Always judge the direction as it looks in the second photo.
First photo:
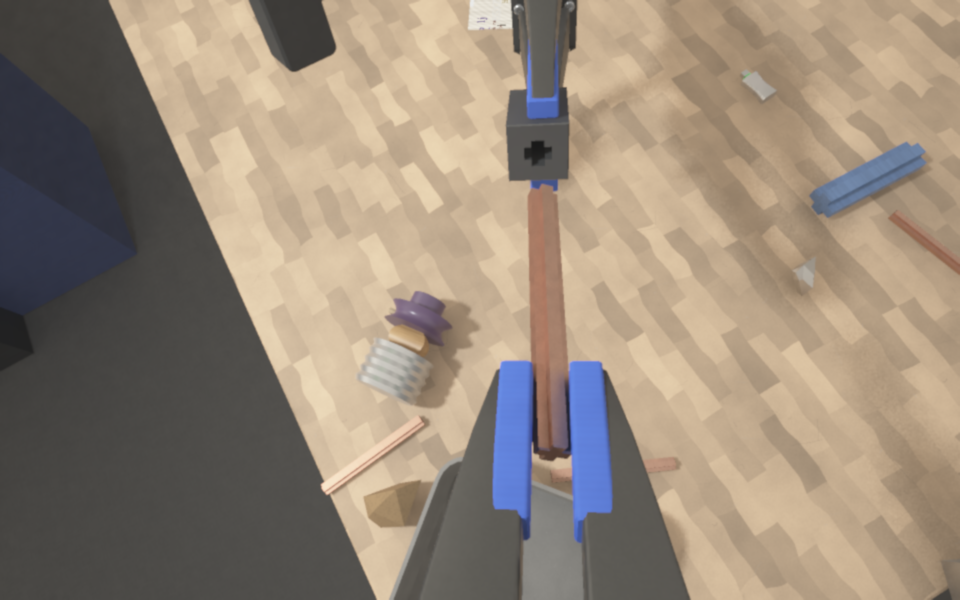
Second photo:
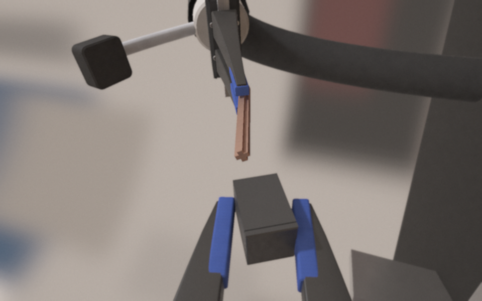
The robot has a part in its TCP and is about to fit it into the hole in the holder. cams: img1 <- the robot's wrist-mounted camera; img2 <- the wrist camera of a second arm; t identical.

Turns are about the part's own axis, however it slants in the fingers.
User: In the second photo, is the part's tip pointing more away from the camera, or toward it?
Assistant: Toward
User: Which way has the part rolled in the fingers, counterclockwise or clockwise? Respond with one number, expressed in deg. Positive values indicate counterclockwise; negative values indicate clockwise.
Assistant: 22
